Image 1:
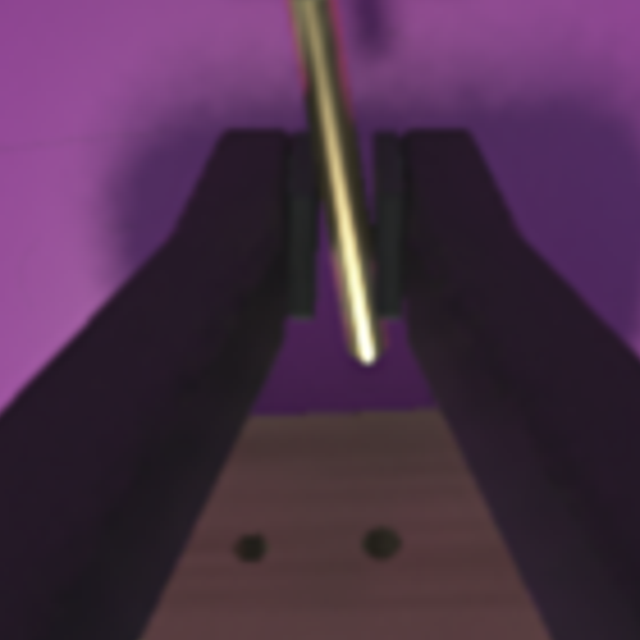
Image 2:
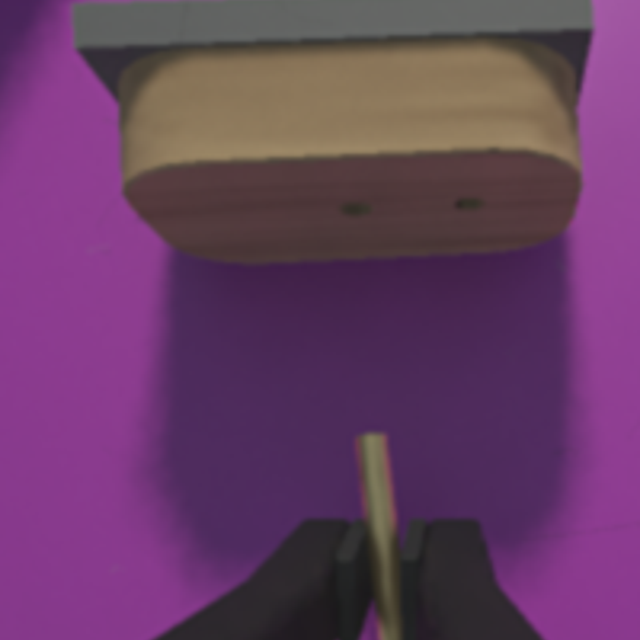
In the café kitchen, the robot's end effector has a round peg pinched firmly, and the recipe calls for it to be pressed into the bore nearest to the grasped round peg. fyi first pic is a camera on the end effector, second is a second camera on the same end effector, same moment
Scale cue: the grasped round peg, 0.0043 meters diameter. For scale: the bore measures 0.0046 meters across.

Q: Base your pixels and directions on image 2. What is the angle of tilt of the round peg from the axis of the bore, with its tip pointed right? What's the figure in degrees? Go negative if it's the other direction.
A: -4
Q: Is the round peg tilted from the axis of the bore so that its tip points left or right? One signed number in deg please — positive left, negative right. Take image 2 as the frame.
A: 4
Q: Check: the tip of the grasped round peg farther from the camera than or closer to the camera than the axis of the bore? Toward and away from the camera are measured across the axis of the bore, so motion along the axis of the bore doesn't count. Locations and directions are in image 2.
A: farther
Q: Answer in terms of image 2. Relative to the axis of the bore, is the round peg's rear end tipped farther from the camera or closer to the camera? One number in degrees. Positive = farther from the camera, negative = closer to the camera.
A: -1
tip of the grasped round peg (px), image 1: [368, 344]
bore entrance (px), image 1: [381, 543]
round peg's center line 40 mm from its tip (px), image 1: [313, 14]
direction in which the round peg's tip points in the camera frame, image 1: [0.12, 0.75, 0.65]
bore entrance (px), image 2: [355, 209]
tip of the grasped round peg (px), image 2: [370, 436]
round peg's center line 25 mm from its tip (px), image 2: [393, 623]
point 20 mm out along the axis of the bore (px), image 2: [364, 358]
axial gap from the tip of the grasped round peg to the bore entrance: 30 mm
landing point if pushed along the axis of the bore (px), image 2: [357, 216]
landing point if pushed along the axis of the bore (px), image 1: [381, 523]
